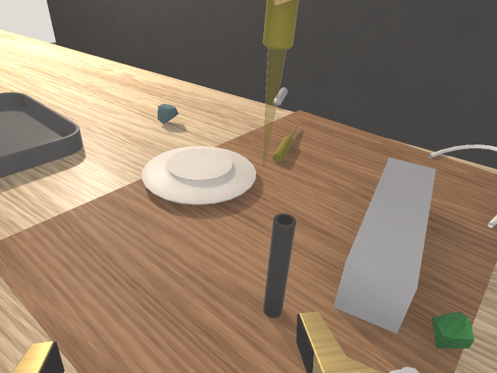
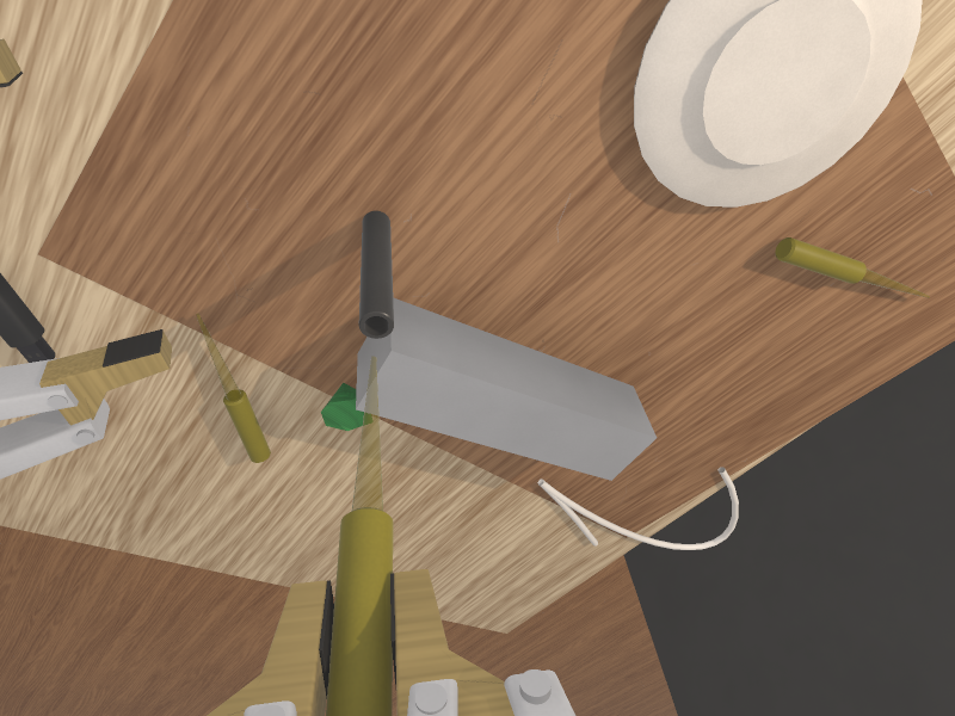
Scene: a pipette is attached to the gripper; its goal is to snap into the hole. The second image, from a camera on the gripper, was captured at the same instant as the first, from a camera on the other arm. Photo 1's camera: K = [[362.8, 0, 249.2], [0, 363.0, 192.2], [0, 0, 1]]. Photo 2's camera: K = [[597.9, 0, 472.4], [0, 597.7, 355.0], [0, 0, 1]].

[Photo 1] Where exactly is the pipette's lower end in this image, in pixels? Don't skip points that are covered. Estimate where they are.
(263, 165)
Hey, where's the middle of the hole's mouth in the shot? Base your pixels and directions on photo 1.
(284, 219)
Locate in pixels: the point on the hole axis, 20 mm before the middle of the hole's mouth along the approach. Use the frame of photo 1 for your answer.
(289, 184)
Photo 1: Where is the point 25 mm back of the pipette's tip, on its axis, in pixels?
(270, 111)
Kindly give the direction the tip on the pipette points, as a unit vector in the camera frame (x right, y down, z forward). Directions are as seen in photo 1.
[-0.08, 0.82, 0.57]
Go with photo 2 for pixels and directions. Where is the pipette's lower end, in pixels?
(373, 357)
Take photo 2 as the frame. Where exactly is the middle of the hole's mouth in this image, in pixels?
(376, 326)
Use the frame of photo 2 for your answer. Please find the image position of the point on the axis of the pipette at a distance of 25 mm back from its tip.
(370, 429)
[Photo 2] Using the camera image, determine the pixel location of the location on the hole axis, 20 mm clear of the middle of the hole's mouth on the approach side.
(376, 369)
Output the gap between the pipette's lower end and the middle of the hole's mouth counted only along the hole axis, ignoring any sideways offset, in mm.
28.7
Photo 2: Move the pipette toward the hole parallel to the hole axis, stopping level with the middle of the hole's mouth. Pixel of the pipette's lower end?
(374, 294)
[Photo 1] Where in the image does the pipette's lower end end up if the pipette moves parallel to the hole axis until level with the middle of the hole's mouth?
(259, 218)
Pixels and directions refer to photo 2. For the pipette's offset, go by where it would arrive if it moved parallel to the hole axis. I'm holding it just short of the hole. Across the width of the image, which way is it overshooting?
To the left.
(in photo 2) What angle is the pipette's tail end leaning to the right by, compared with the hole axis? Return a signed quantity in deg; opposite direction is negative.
-1
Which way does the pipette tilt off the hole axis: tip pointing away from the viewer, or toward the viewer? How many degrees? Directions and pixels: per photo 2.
1 degree toward
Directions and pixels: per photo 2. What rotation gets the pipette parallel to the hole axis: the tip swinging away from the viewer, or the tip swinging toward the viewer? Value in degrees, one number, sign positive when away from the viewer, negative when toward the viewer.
1
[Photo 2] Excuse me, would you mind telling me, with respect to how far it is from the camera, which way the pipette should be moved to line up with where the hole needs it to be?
Farther from the camera
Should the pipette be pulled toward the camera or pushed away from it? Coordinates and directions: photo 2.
pushed
